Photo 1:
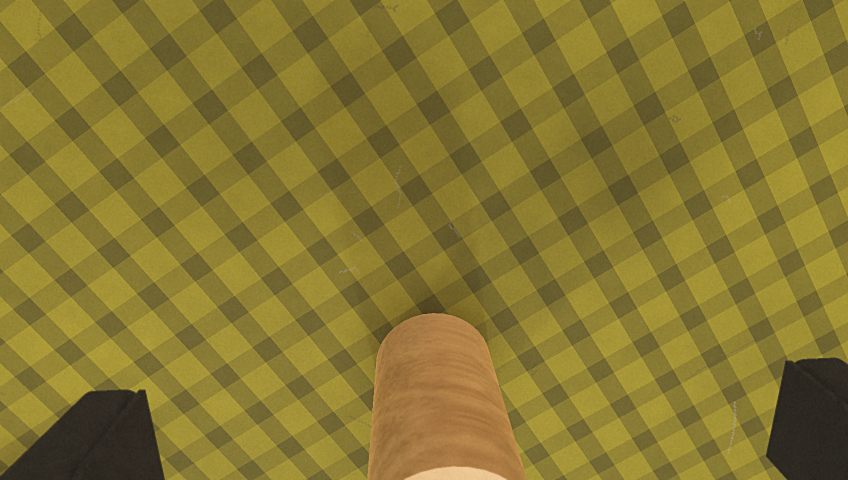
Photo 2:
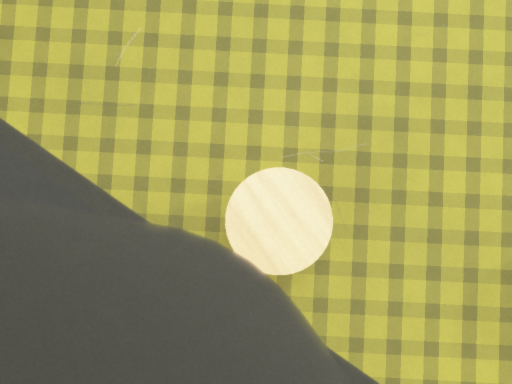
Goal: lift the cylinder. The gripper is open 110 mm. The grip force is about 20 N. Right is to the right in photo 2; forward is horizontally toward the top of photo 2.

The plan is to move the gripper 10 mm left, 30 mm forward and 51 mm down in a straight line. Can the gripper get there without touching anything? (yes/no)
yes
